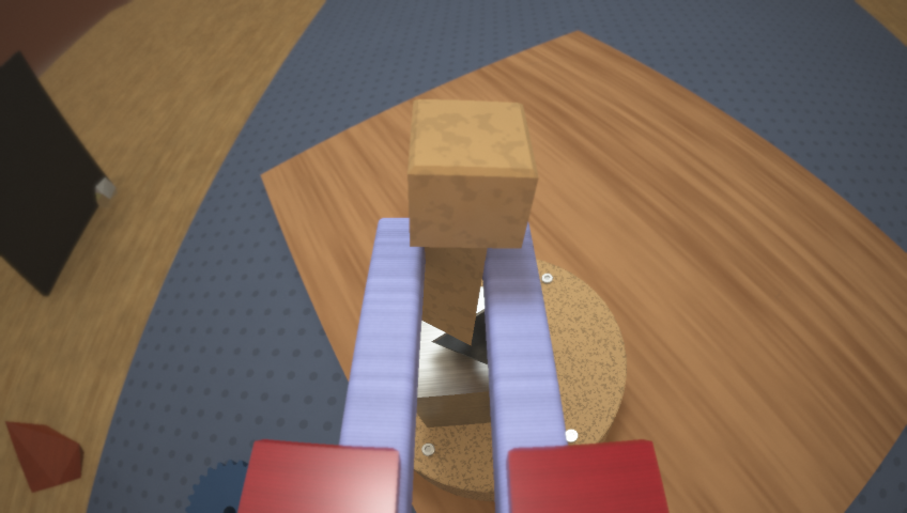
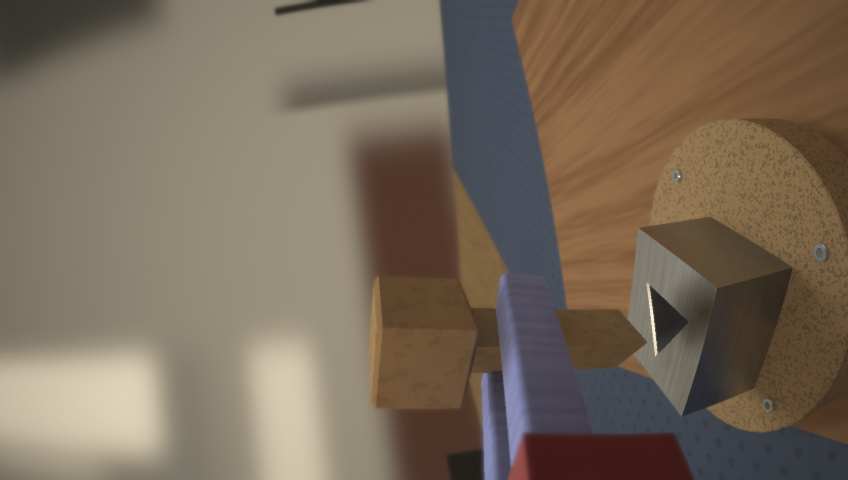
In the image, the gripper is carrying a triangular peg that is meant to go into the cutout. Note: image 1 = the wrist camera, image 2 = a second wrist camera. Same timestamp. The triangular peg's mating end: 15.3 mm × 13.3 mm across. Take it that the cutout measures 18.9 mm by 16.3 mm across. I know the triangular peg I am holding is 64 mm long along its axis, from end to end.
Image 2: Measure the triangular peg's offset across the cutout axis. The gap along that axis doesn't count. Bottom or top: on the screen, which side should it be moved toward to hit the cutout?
top
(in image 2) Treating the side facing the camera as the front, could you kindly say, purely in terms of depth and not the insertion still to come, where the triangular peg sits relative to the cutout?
Behind it
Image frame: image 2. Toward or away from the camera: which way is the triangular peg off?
Away from the camera
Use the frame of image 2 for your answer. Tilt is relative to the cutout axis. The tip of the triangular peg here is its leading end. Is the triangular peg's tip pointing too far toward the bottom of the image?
Yes
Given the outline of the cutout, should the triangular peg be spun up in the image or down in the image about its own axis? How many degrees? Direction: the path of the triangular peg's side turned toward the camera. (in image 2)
Up, 1 degree
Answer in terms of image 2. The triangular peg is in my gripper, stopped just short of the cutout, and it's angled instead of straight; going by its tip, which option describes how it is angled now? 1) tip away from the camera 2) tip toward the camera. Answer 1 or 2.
1
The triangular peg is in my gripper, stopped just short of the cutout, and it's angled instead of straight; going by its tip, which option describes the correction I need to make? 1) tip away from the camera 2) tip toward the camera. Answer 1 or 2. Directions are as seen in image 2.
2
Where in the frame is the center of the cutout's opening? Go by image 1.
[471, 337]
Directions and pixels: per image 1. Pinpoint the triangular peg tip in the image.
[453, 322]
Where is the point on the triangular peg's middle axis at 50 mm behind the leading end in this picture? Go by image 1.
[465, 189]
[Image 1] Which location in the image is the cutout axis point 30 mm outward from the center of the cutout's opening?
[453, 277]
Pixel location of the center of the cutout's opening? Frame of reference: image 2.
[662, 320]
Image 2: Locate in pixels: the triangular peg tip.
[630, 339]
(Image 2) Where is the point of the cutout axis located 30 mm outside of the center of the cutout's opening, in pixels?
[557, 344]
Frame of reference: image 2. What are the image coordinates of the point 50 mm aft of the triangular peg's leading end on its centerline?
[437, 342]
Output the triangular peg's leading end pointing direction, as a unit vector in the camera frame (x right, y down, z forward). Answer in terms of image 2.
[0.99, 0.06, 0.16]
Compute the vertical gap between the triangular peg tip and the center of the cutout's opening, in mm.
9.5 mm
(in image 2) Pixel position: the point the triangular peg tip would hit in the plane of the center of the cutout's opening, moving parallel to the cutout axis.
[660, 332]
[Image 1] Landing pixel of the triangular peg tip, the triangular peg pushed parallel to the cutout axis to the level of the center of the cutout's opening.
[459, 338]
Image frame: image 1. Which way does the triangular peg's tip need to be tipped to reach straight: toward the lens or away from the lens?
Toward the lens, by 4°.
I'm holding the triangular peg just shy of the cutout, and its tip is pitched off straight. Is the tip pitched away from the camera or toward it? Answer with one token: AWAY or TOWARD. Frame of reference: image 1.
AWAY
